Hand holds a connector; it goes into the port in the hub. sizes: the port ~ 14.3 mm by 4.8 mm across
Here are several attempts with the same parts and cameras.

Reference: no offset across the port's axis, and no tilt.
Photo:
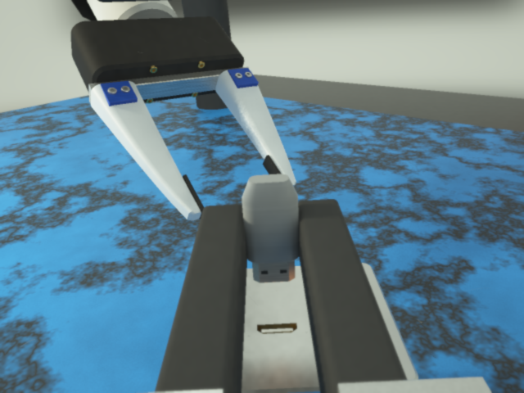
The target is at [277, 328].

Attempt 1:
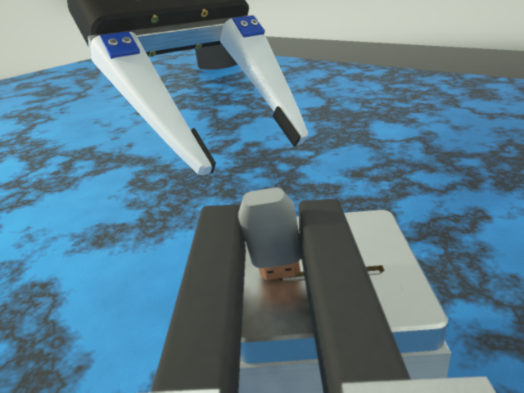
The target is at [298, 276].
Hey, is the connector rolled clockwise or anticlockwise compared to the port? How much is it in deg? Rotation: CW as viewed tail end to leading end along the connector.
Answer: 0°

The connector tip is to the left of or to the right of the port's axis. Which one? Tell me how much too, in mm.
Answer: 6.2 mm left

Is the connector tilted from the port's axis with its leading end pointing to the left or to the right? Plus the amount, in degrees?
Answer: 5° right

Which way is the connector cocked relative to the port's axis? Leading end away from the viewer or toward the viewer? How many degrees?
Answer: 13° away

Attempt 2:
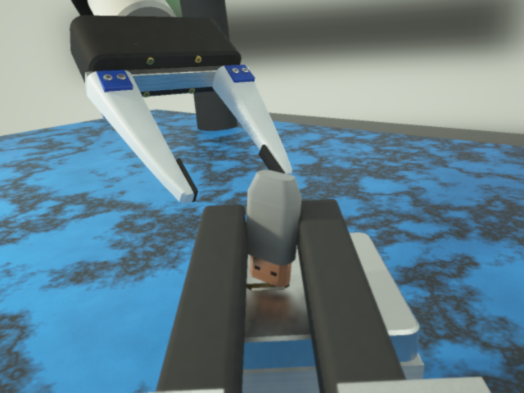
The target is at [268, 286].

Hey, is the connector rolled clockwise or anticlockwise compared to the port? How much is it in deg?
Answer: 32° clockwise

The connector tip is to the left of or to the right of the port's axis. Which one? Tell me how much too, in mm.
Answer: 0.1 mm right

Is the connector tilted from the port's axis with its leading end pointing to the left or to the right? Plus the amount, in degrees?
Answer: 7° left

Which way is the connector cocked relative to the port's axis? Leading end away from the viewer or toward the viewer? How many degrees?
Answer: 1° away

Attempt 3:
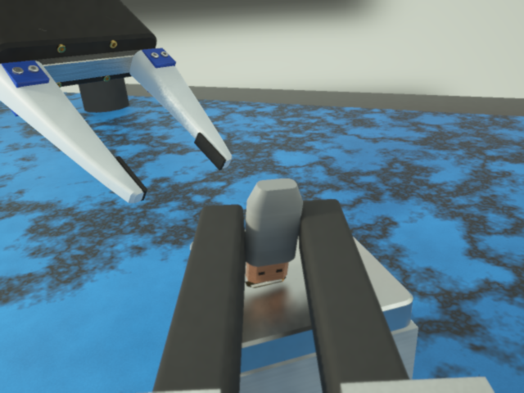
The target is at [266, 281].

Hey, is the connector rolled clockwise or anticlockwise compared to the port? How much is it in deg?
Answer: 1° anticlockwise

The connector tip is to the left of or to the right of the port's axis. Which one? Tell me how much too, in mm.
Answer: 0.4 mm right

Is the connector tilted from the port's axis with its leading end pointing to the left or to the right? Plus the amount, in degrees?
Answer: 7° left

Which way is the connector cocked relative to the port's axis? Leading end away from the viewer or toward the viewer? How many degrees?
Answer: 6° away

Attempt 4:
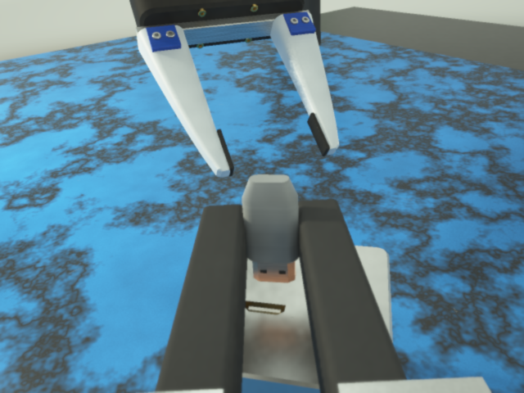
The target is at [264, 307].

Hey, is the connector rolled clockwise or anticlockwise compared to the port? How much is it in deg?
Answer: 3° anticlockwise

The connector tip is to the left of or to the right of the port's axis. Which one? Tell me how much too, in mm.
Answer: 4.3 mm right

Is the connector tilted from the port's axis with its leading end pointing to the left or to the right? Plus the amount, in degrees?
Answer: 1° left

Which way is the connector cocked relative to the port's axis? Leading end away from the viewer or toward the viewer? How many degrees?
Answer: 7° toward

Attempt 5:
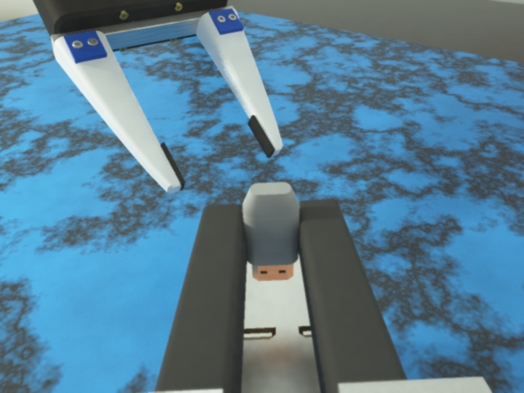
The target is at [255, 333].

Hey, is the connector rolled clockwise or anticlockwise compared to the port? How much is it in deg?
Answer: 0°

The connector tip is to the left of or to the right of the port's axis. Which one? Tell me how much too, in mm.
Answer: 7.4 mm right

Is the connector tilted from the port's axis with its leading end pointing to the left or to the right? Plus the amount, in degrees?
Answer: 1° left

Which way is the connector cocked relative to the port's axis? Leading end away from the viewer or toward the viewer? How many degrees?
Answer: 1° toward
